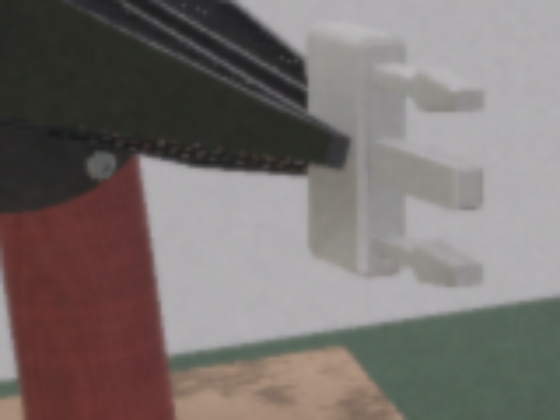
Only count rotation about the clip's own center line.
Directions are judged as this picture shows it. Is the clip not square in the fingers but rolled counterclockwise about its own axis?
yes
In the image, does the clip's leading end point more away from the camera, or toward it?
toward
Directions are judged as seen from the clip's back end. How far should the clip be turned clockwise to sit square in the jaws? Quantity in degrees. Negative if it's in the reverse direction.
-16
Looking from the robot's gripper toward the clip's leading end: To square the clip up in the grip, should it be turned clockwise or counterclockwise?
counterclockwise
